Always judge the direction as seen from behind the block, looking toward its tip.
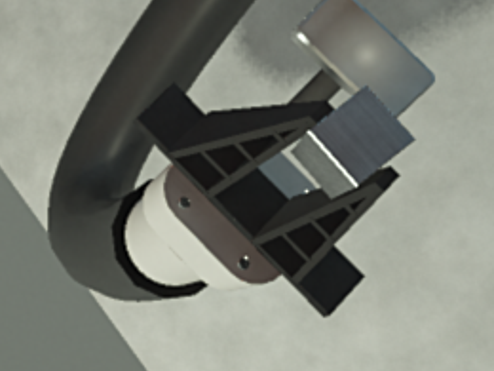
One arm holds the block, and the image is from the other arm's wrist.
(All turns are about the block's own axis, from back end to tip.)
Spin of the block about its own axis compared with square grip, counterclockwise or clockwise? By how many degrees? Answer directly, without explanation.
counterclockwise, 5°
